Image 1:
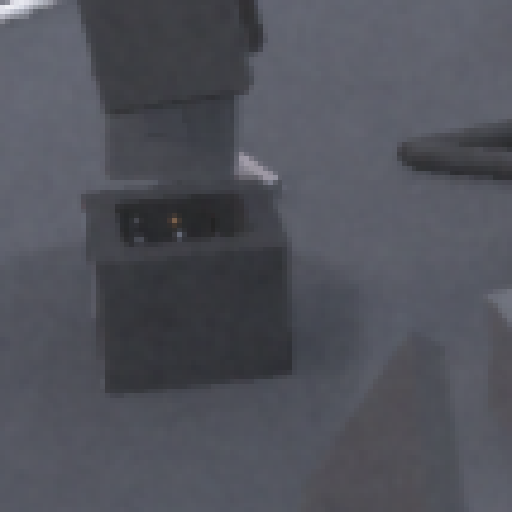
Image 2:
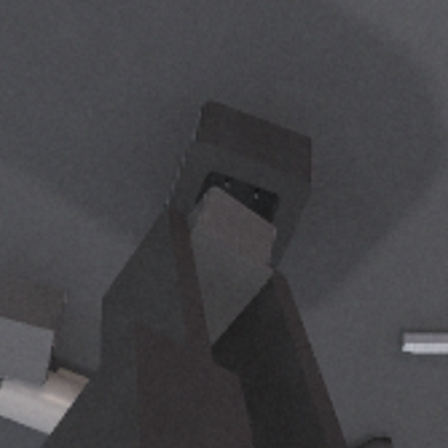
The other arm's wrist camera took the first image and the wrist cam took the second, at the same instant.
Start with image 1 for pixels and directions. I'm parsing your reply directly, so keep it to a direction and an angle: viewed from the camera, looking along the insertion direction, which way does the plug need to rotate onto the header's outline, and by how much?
counterclockwise 14°
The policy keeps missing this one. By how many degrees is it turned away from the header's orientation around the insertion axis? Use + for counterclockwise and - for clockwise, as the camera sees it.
-14°
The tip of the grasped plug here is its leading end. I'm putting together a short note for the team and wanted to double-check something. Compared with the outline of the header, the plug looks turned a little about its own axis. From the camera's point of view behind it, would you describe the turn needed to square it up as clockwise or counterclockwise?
Counterclockwise
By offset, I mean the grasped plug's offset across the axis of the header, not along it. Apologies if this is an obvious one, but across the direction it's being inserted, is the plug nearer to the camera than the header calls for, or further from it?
nearer
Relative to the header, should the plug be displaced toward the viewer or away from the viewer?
Away from the viewer
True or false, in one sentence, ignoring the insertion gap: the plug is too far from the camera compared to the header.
False, it is not too far from the camera.
